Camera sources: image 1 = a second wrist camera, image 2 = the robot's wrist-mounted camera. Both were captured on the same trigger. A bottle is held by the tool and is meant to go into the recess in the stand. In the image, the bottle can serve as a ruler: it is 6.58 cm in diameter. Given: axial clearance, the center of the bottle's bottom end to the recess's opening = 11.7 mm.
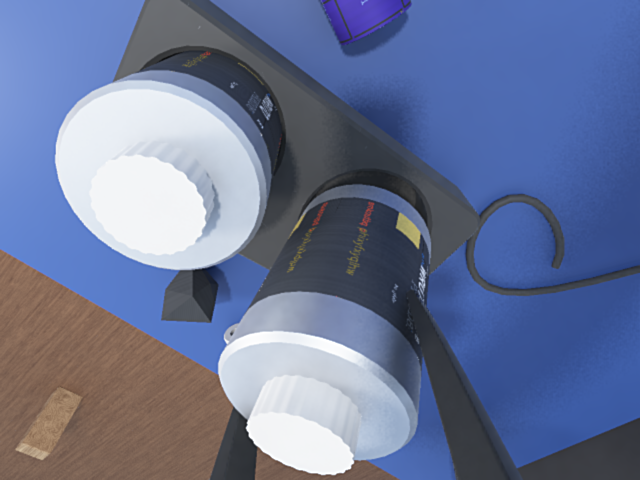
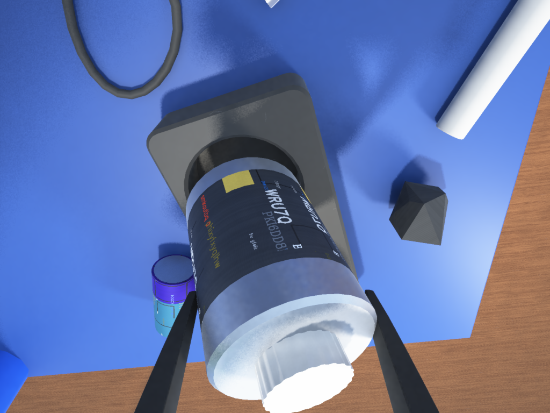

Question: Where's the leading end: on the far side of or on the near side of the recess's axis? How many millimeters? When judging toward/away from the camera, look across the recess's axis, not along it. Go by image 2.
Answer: far side, 2.4 mm
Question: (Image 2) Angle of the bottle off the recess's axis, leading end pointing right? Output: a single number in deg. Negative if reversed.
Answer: -16
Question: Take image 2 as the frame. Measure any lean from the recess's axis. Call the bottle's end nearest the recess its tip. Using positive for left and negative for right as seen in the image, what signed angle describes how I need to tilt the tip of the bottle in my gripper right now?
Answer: -16°
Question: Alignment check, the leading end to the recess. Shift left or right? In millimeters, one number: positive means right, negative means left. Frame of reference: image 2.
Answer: -1.2
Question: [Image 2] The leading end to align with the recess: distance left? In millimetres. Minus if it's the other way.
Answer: 1.2
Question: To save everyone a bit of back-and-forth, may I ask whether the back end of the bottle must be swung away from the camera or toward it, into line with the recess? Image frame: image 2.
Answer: Toward
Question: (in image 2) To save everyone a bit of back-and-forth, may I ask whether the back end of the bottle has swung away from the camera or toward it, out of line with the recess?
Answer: Away
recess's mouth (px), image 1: (364, 232)
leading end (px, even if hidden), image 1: (362, 241)
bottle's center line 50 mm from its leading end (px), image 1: (340, 314)
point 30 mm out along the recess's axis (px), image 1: (371, 265)
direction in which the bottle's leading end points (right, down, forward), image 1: [0.27, -0.58, 0.77]
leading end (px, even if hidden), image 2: (244, 206)
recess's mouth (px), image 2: (244, 192)
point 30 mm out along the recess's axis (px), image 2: (241, 221)
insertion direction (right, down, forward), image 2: [-0.01, -0.54, 0.84]
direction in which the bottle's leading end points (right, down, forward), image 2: [-0.28, -0.61, 0.74]
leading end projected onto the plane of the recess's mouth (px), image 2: (246, 195)
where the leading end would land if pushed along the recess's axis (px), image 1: (360, 229)
